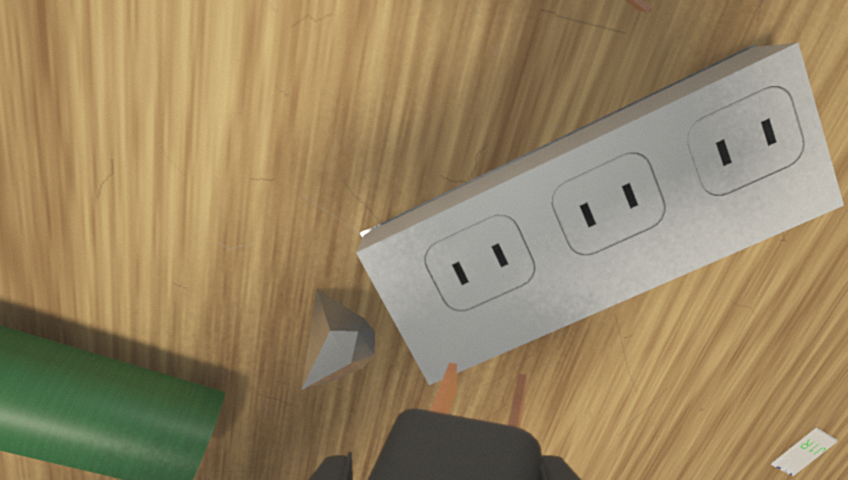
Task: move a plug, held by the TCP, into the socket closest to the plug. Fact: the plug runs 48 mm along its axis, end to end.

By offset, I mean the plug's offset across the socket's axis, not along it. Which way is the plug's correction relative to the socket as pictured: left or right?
Right

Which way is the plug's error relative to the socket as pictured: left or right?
Left

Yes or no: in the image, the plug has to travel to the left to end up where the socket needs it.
No

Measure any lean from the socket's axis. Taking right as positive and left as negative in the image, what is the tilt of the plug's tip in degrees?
18°

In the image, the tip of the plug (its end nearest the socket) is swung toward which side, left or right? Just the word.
right

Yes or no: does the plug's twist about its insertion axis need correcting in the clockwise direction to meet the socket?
No

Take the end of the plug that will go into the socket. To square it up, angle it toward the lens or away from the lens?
Away from the lens

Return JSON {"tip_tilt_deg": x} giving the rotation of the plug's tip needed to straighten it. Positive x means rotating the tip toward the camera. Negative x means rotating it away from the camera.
{"tip_tilt_deg": -3}
